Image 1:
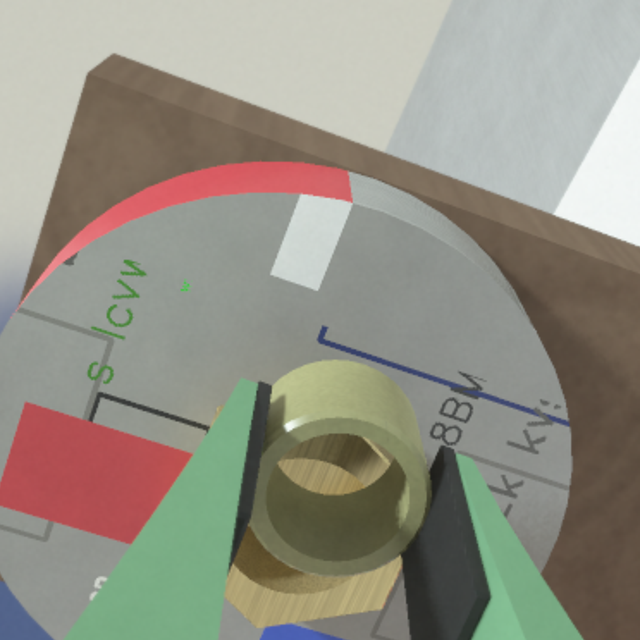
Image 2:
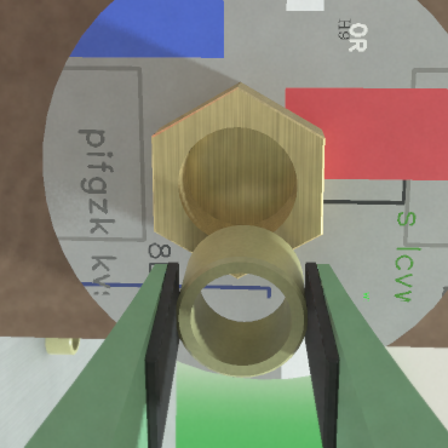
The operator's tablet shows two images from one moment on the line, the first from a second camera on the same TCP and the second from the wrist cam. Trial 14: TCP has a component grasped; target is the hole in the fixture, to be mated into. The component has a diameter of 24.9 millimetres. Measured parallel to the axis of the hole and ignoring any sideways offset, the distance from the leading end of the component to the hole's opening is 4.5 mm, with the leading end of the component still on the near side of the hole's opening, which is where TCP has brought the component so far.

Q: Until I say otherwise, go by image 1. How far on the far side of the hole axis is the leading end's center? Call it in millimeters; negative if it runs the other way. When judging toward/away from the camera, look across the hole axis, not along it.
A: -19
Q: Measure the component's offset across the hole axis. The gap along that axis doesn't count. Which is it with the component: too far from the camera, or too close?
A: Too close to the camera, 19 mm.
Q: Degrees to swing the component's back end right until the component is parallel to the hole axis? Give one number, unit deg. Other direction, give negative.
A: 0
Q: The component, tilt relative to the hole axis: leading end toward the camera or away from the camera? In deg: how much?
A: Away, 3 degrees
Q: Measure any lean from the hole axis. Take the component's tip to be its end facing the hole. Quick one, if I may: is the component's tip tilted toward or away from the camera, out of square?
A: Away
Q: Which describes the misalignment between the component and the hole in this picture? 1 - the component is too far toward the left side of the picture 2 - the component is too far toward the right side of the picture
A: 2
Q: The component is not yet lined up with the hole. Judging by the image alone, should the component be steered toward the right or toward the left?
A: Toward the left
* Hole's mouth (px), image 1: [300, 528]
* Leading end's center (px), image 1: [334, 437]
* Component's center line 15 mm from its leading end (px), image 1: [337, 489]
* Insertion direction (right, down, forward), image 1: [-0.03, -0.34, 0.94]
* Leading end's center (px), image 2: [244, 280]
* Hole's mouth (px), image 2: [237, 186]
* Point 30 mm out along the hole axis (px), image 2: [227, 229]
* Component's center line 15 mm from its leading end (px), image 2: [241, 314]
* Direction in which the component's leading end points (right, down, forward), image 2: [0.03, -0.25, 0.97]
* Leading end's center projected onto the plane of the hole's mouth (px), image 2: [245, 273]
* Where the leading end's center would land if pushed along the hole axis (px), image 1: [333, 423]
